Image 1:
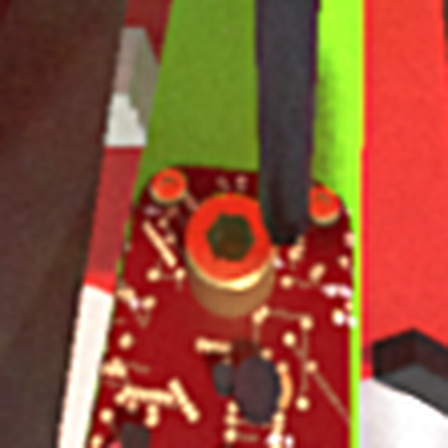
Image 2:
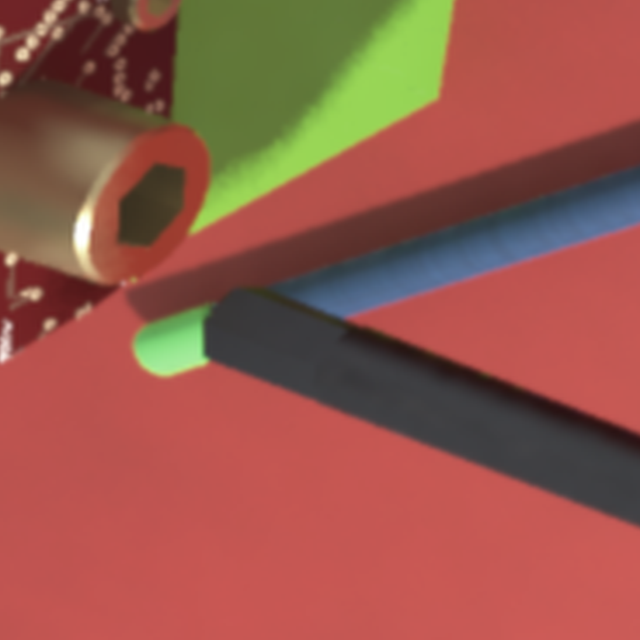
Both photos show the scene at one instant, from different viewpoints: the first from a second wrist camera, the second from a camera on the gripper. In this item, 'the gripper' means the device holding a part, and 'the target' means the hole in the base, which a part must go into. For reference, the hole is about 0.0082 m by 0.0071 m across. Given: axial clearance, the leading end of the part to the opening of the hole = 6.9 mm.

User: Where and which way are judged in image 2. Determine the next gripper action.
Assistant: Swing the part's tail end 3 degrees up in the image and 4 degrees away from the camera, pivoting on its leading end. Roll it 3 degrees clockwise, as seen from its tail end. Move the part 6.8 mm up in the image and 4.7 mm toward the camera. Then push it straight in.
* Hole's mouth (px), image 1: (230, 237)
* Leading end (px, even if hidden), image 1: (284, 224)
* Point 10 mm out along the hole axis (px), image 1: (229, 202)
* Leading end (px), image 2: (229, 320)
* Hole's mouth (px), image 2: (152, 205)
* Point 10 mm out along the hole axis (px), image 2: (281, 249)
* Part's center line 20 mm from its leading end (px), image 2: (458, 409)
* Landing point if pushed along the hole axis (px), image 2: (142, 291)
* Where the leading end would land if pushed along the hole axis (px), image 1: (283, 247)
